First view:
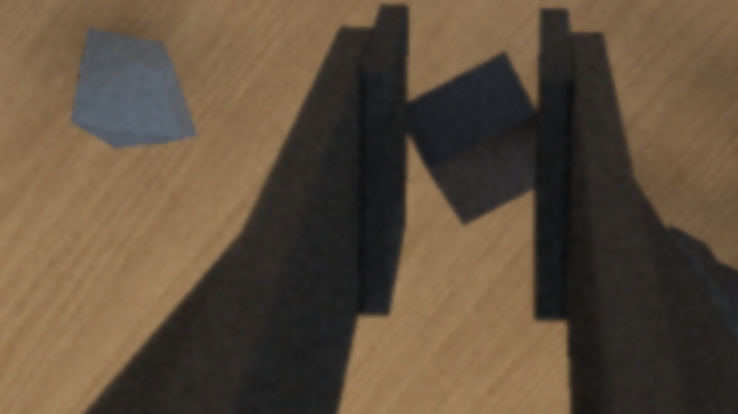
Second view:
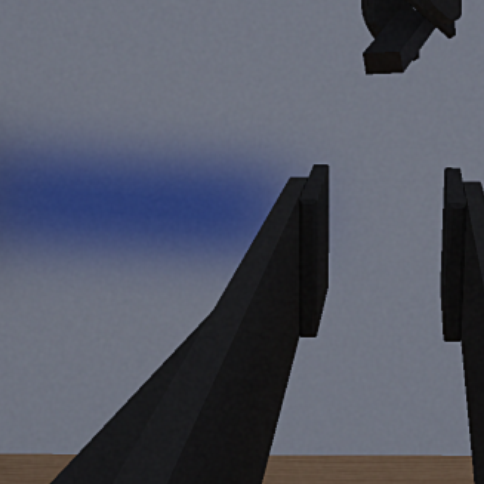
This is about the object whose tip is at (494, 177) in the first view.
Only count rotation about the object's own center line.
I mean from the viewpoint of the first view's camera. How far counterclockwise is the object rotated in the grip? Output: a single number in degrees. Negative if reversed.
28.9
